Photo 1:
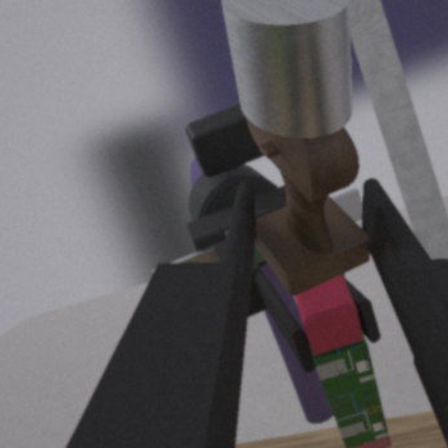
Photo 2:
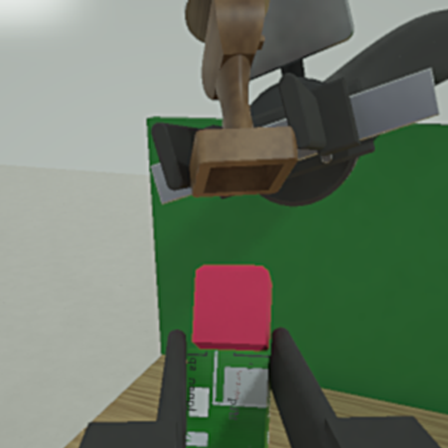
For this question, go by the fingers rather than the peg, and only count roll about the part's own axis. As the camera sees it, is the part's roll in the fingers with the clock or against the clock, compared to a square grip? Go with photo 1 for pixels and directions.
against the clock
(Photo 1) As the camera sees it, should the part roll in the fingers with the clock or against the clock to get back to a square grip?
with the clock
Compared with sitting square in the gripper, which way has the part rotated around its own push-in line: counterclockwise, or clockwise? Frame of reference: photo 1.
It has rotated counterclockwise, by 26.2 degrees.
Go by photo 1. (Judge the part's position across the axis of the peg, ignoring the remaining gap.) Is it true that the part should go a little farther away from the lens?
Yes
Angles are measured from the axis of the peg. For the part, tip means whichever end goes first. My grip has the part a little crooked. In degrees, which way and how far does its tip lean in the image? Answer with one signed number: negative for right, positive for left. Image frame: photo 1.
7.4°
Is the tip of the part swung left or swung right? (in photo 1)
It's swung left.
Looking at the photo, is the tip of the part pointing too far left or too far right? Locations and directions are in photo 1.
It's pointing too far left.
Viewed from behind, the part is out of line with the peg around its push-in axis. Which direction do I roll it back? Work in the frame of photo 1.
Clockwise
